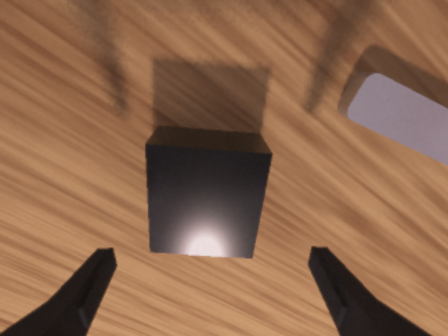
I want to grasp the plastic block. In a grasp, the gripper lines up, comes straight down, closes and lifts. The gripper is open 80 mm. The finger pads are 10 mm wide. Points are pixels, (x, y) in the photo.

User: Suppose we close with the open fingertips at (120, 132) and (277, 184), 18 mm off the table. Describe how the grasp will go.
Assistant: It's held firmly, and lifts cleanly.
